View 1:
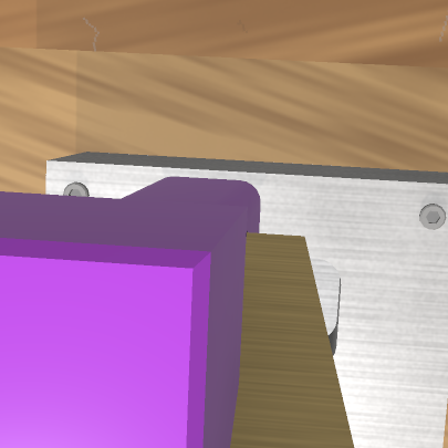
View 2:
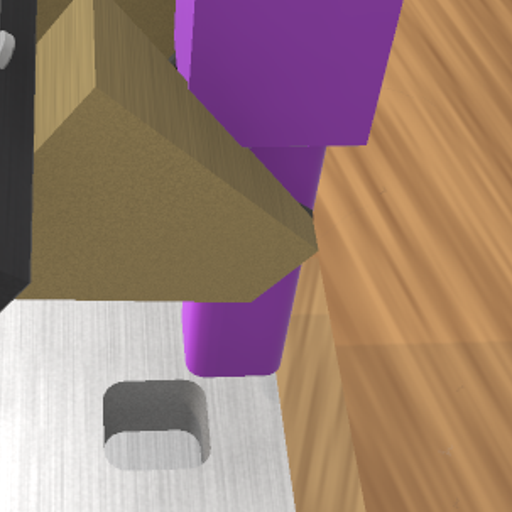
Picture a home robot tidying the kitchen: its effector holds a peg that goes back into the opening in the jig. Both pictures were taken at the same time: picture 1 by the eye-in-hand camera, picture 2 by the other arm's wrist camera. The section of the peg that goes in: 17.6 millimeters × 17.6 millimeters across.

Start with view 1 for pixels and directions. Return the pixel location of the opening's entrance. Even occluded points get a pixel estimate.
[282, 311]
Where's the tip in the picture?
[204, 233]
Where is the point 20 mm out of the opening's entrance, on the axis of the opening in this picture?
[273, 342]
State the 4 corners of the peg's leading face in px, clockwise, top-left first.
[152, 175], [261, 181], [256, 290], [149, 282]
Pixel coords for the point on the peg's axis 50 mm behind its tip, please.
[136, 303]
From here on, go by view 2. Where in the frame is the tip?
[230, 337]
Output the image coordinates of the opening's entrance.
[156, 423]
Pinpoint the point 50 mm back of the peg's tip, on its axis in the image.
[258, 138]
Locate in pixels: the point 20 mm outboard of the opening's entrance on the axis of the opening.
[159, 361]
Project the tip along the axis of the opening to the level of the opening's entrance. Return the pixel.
[226, 365]
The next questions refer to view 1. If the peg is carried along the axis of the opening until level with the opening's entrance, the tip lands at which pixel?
[212, 225]
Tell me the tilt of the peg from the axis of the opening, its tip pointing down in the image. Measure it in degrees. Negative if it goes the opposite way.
0
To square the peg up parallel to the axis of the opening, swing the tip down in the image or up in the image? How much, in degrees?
0°
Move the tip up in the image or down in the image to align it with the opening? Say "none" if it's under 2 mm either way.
Down
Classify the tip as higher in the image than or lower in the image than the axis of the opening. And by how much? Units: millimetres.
Higher, 14.9 mm
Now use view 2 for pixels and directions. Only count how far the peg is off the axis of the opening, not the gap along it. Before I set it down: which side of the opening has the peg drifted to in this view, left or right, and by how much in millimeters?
Right, 12.2 millimeters
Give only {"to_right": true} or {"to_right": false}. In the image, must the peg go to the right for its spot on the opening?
{"to_right": false}
